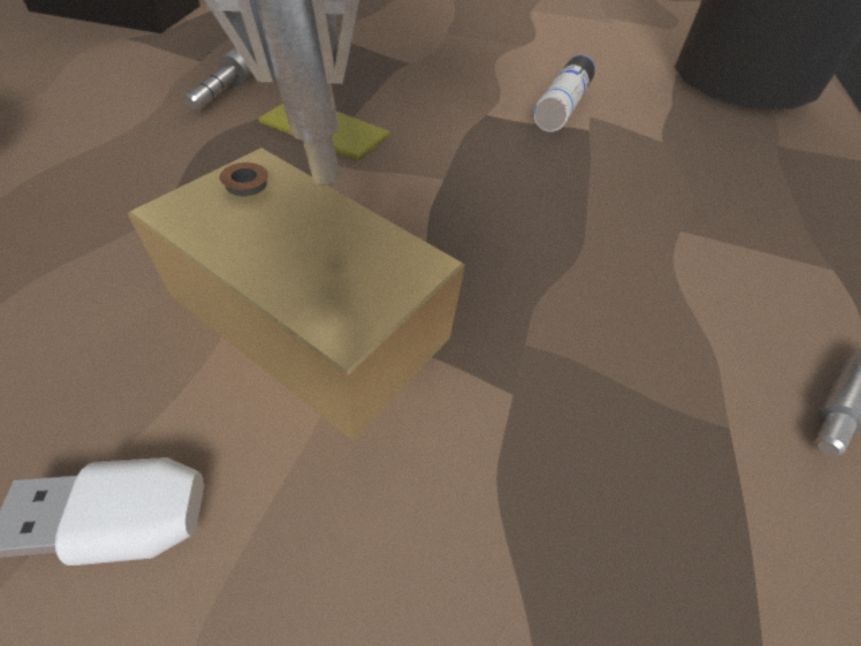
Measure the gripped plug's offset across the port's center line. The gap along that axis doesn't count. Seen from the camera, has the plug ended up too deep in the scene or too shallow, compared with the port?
Too shallow
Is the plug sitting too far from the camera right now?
No
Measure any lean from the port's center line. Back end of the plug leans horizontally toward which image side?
Left
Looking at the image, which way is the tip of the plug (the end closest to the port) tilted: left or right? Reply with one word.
right
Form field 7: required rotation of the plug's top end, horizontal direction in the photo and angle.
Right, 6.6°
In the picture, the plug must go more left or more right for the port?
More left
